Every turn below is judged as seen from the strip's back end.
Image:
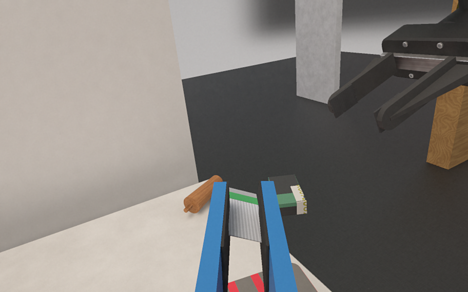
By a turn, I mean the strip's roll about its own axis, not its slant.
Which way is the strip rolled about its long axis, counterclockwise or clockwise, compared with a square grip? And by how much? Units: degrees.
18° clockwise
